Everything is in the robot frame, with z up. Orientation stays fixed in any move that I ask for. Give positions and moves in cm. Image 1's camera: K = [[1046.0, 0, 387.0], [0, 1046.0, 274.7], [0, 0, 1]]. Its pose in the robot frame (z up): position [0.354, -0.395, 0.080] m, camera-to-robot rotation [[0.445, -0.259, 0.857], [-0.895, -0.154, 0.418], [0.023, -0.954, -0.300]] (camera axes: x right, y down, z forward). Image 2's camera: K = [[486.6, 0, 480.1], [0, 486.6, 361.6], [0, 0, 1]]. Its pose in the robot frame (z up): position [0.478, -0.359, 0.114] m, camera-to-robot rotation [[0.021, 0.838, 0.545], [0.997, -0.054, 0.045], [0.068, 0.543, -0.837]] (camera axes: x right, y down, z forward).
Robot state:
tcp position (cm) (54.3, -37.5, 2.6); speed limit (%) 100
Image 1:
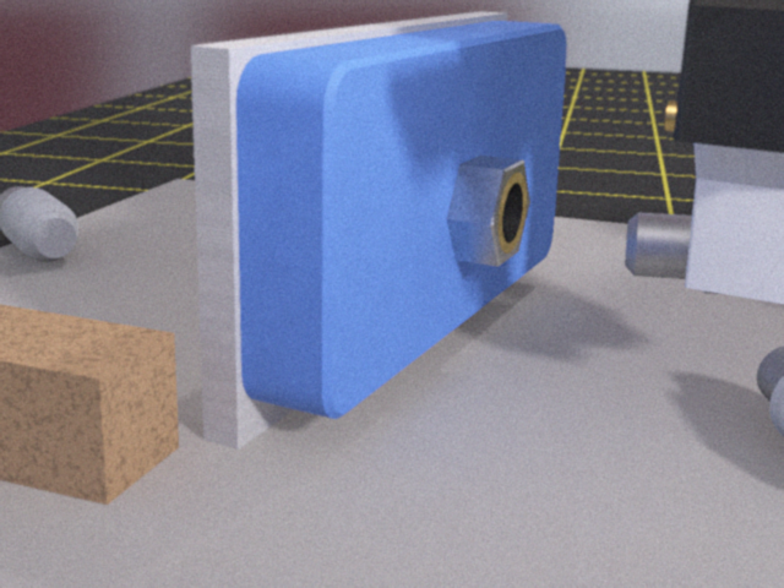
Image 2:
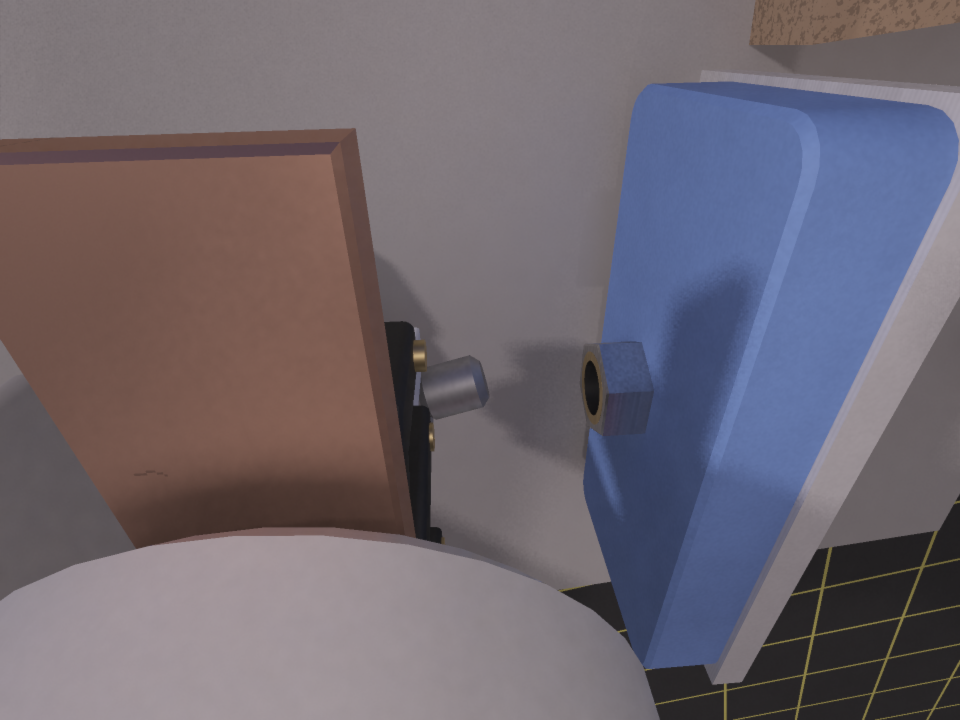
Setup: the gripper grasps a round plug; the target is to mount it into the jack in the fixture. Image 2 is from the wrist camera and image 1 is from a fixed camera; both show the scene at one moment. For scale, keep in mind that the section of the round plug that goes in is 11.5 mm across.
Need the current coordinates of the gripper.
(54.3, -37.5, 2.6)

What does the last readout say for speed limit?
100%
